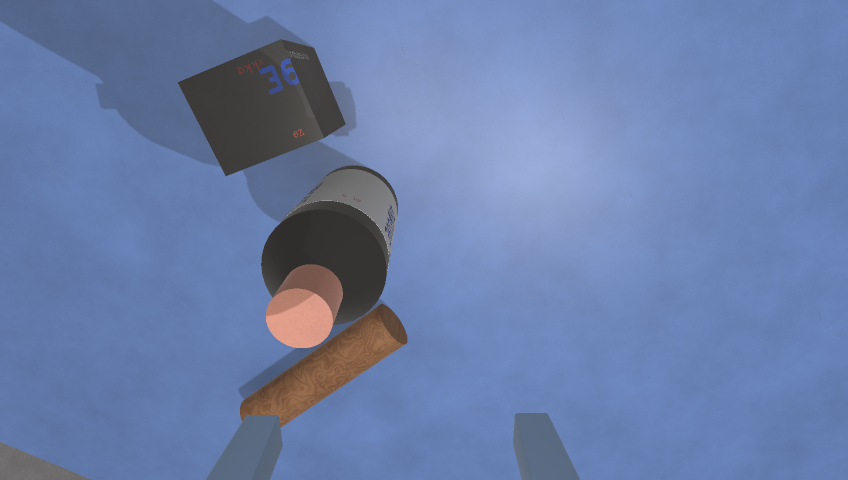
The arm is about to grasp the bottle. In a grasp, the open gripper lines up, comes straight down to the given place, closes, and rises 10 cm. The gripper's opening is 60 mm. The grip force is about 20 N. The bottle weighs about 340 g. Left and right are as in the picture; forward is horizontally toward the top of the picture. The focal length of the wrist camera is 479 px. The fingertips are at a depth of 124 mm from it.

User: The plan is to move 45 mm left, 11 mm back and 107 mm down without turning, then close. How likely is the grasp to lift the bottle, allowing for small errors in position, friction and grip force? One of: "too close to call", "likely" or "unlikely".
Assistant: likely

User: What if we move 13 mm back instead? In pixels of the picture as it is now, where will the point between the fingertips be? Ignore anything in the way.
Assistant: (398, 470)

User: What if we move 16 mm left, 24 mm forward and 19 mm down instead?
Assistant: (342, 312)

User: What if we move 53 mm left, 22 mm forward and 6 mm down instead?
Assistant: (189, 346)

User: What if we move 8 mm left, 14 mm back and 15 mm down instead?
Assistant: (374, 434)

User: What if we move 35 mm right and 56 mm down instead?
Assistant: (498, 323)

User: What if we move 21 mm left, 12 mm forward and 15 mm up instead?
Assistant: (299, 431)
